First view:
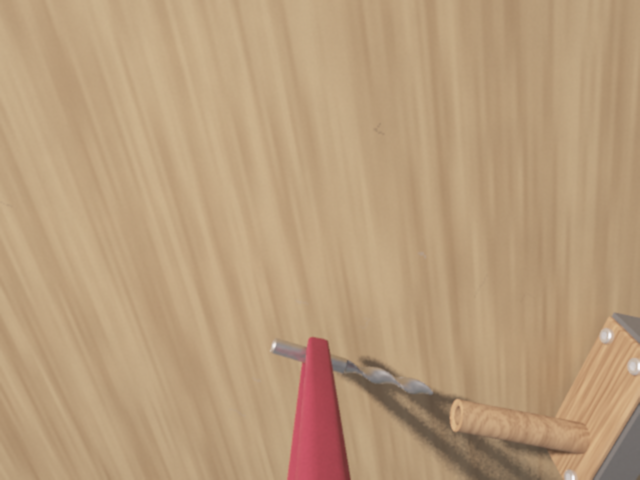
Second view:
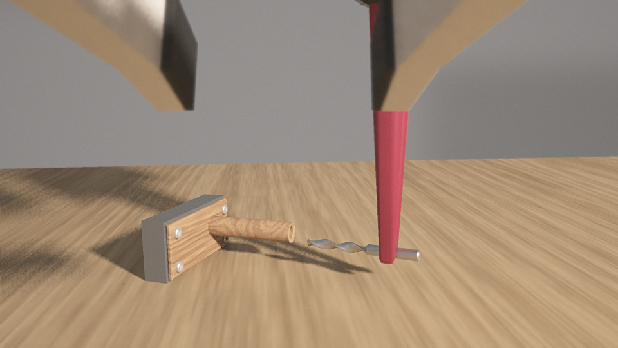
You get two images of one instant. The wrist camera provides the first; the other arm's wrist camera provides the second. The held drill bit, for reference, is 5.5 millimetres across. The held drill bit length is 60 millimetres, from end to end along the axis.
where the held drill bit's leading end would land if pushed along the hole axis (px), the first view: (460, 396)
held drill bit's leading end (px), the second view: (308, 242)
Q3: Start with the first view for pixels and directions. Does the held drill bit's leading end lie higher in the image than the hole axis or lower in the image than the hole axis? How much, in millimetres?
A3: 6.6 mm higher
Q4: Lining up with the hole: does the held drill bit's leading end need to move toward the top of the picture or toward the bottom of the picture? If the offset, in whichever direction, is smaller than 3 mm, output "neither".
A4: down
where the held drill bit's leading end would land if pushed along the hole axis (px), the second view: (287, 240)
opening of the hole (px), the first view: (456, 415)
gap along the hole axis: 11.6 mm
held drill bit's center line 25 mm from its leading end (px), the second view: (352, 247)
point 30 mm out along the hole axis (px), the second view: (344, 236)
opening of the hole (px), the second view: (291, 232)
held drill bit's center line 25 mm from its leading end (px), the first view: (365, 372)
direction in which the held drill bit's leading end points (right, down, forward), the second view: [-0.91, -0.06, 0.42]
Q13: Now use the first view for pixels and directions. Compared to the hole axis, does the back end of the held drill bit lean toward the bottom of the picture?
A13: no
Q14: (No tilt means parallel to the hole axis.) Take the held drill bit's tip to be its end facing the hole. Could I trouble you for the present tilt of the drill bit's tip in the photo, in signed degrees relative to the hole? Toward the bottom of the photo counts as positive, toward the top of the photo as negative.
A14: +5°
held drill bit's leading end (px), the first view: (429, 391)
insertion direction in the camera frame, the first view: [0.97, 0.21, 0.09]
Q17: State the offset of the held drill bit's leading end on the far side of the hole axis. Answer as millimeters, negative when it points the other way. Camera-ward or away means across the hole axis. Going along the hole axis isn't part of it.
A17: -1.9
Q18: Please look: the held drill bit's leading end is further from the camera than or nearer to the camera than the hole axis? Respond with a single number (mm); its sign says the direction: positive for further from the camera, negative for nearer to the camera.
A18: -1.9
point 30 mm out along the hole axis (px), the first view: (376, 400)
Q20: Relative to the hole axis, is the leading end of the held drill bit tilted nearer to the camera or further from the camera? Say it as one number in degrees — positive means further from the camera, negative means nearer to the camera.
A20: 5
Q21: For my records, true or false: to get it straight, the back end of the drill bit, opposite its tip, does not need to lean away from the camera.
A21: False
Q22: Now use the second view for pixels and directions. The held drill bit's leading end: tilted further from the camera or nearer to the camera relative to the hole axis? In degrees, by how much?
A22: 7 deg further
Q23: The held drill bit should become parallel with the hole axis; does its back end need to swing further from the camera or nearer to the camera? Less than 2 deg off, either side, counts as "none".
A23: further
